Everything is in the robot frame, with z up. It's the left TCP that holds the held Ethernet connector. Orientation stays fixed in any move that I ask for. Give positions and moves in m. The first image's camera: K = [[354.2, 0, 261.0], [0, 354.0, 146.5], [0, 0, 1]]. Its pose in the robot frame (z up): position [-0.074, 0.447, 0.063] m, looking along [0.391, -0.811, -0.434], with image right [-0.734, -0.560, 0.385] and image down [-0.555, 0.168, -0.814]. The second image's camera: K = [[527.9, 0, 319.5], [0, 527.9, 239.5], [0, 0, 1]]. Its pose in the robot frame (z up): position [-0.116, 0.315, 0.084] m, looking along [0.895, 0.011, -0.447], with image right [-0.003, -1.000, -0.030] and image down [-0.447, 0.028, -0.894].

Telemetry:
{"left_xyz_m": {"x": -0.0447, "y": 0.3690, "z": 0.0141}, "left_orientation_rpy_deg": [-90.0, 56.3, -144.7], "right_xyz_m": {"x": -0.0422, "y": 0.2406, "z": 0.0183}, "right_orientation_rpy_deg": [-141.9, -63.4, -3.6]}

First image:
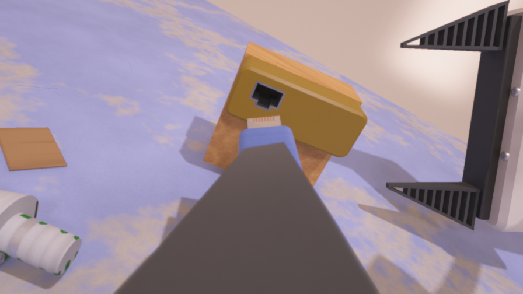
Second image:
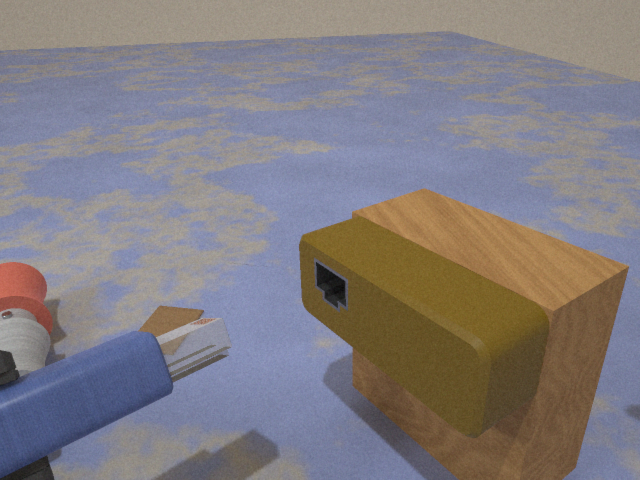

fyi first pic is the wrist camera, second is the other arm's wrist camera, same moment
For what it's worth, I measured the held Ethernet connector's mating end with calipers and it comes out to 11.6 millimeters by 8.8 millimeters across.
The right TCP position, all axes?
{"x": -0.0422, "y": 0.2406, "z": 0.0183}
